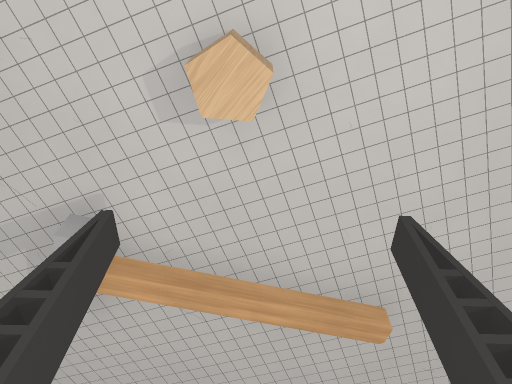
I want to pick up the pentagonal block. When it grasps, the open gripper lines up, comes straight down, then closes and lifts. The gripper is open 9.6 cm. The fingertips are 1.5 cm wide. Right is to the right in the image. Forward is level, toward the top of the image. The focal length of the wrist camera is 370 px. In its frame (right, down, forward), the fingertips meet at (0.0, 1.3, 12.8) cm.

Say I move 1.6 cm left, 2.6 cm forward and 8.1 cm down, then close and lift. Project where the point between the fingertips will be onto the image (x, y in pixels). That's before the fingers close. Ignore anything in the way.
(224, 89)

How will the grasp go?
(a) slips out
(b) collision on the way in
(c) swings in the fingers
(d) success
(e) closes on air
e
